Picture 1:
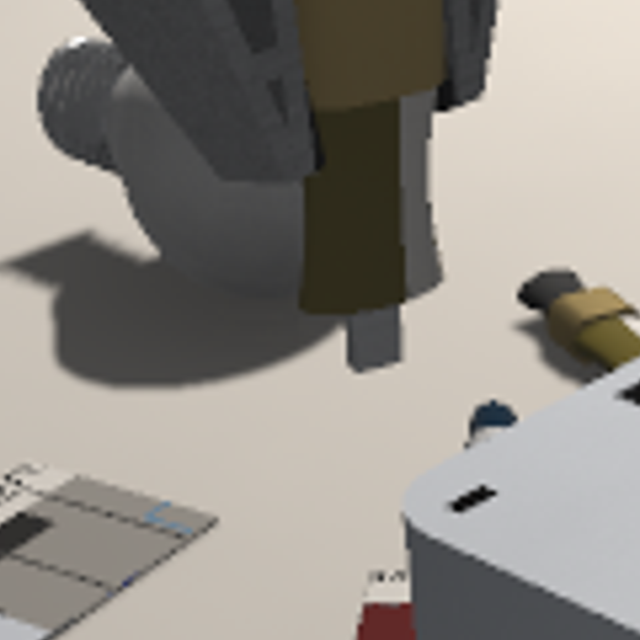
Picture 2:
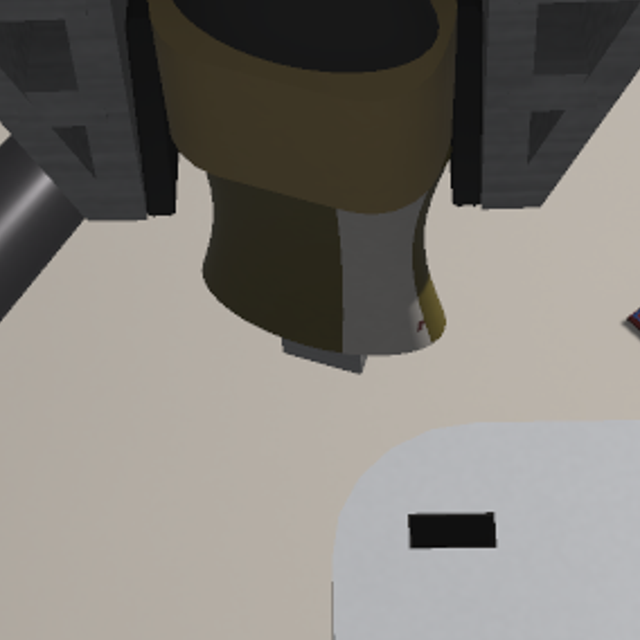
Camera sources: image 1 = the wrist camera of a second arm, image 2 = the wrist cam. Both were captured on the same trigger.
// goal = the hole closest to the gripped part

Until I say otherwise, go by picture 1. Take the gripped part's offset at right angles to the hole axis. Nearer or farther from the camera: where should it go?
farther

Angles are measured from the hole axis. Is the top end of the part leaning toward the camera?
Yes

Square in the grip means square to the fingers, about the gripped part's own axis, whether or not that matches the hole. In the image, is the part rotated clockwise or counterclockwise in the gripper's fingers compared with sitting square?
clockwise

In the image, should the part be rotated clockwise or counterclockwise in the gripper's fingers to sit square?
counterclockwise

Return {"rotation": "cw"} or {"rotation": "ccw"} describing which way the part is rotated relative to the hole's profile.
{"rotation": "cw"}

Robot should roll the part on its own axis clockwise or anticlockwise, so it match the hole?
anticlockwise

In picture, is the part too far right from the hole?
No

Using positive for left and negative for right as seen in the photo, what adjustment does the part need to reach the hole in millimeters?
-9 mm

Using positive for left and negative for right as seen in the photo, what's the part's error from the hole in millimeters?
+9 mm

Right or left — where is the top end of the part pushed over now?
It is pushed over to the right.

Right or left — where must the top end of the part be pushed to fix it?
It must be pushed to the left.
